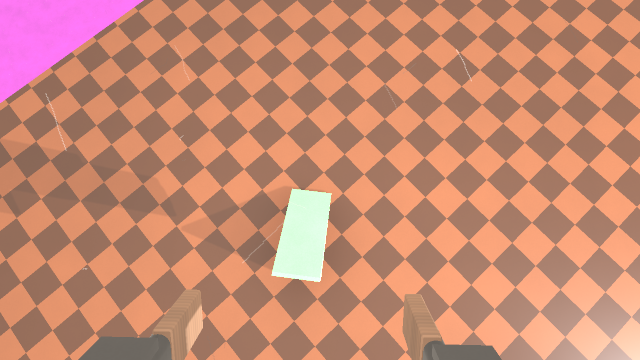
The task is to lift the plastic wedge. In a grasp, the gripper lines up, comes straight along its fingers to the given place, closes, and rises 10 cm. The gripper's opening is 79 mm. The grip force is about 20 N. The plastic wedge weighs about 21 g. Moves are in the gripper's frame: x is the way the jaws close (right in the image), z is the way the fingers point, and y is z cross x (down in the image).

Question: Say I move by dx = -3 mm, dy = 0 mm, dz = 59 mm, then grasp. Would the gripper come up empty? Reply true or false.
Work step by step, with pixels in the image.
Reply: Open fingertips: (234, 249) and (376, 252)
Their height above the table: 18 mm
Way in: clear.
The fingers overlap it by 19 mm from their tips.
Width at the pads: 25 mm
Once gripped, the pads press on it head-on.
Weight: about 21 g
Center of mass: (303, 243)
The pads can hold that.
Answer: false

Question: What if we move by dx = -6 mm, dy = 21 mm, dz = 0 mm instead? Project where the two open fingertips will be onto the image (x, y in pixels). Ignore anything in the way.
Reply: (191, 354) and (386, 359)

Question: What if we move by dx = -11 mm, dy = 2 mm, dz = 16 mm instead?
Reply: (190, 292) and (369, 295)
